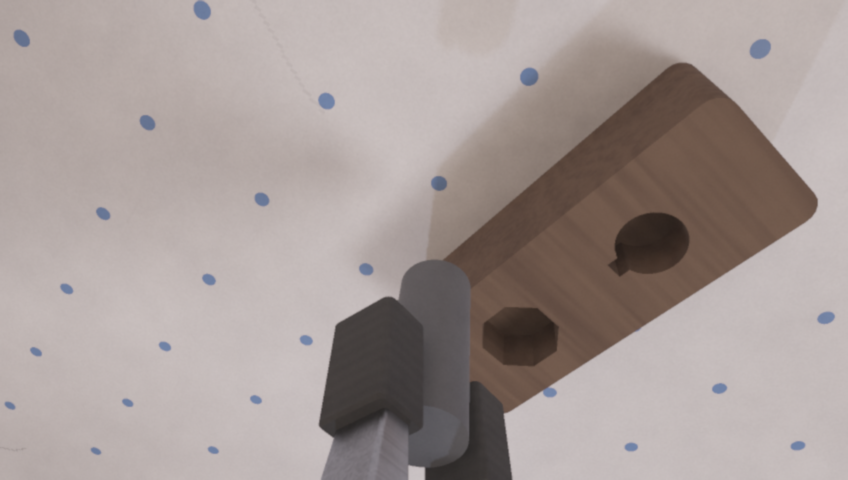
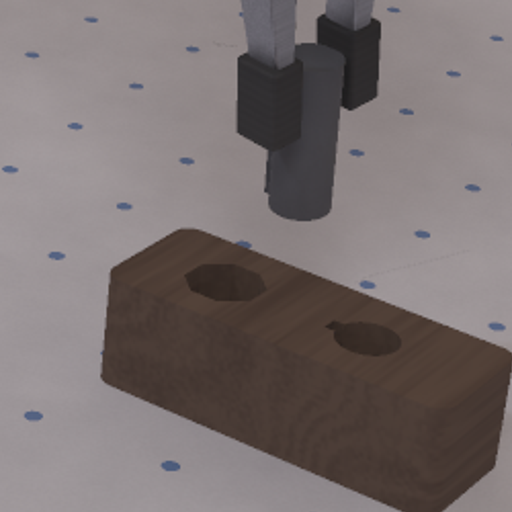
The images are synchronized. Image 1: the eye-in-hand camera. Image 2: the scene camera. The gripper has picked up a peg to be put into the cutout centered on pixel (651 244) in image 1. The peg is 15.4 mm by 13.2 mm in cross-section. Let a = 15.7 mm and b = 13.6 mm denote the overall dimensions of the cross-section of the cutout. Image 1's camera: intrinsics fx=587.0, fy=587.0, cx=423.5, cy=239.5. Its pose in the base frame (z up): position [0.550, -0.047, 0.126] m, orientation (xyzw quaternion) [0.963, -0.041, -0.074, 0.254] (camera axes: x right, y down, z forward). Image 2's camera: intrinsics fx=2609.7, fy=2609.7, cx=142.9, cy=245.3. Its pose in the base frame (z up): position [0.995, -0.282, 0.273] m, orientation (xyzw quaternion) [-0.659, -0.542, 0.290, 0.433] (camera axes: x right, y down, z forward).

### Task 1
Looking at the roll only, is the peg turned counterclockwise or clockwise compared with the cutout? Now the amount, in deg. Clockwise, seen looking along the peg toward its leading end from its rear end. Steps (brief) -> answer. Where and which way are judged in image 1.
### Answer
Across its leading end, its midline runs from [403, 305] to [469, 270]
Matched to the cutout, that would run from [408, 310] to [463, 264]
So it's rolled about 12° clockwise
Final answer: clockwise, 12 deg

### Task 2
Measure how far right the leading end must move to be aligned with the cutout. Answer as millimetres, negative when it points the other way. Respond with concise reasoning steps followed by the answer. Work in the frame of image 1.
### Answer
Leading end at [435, 288], cutout at [651, 244]
Gap along the axis ≈ 9.2 mm
Pushed straight in, it lands at [440, 262]
Its miss has a component of 211.8 px left
Scale that way ≈ 5.19 px/mm
Offset = 211.8 / 5.19 = 40.8 mm
Final answer: +40.8

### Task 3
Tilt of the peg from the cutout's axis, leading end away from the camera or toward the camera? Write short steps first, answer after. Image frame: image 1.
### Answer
If it were straight, the peg would be seen about 35° from end-on
It's seen about 38° from end-on
Its rear end leans 38 - 35 = 3° away from the camera, so its leading end points toward the camera
Final answer: toward

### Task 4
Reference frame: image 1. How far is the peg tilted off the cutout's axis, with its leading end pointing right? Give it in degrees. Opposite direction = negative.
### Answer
-2
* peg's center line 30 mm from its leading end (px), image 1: [424, 412]
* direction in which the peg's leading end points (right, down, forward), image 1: [0.07, -0.54, 0.84]
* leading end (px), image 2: [299, 205]
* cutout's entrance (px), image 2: [367, 338]
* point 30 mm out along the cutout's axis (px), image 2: [386, 203]
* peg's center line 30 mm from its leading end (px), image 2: [310, 77]
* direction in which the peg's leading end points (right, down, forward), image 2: [-0.04, 0.86, 0.51]
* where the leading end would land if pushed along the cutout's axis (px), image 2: [294, 244]

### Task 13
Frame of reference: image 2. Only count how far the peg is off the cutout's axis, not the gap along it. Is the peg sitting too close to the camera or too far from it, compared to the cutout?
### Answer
Too far

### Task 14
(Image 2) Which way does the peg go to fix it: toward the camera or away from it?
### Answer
Toward the camera, 37.0 mm.

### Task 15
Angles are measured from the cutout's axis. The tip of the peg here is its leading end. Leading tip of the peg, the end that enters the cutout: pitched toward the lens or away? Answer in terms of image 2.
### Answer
Away

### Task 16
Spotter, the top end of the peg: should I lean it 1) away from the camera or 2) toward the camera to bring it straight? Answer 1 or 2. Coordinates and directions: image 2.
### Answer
1
